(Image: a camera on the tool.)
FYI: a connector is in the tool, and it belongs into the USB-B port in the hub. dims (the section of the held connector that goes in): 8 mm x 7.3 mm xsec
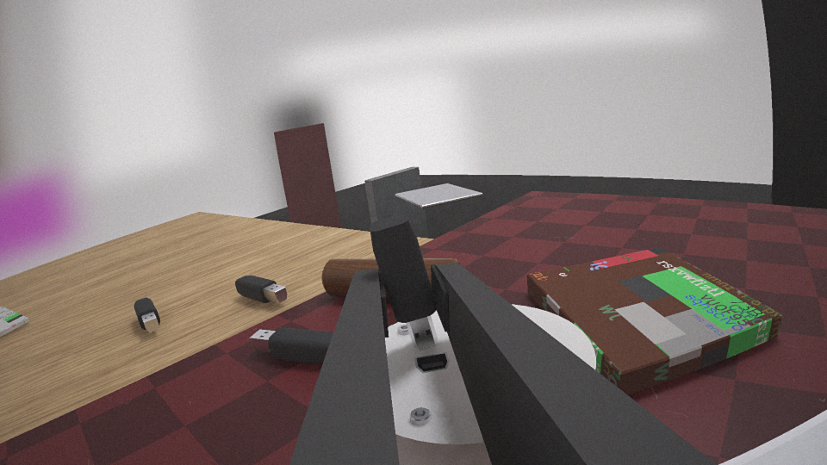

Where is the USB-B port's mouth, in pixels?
(432, 362)

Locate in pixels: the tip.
(425, 342)

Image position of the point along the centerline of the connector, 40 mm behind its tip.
(390, 227)

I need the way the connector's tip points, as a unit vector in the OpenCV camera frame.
[0.26, 0.91, 0.33]

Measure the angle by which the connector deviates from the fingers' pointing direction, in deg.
85 degrees

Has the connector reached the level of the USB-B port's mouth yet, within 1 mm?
Yes

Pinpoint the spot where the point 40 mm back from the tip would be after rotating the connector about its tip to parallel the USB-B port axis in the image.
(408, 221)

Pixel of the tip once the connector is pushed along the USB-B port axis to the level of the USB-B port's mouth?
(425, 344)

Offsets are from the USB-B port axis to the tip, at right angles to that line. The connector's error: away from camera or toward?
Away from the camera.

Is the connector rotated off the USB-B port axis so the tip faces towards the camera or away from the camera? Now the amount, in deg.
Away, 4 degrees

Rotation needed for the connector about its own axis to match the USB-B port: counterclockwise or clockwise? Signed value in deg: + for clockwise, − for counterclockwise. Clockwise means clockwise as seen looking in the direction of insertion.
+1

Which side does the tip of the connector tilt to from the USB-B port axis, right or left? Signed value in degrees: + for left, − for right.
-8

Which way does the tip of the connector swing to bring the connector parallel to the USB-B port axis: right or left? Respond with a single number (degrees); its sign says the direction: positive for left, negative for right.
+8
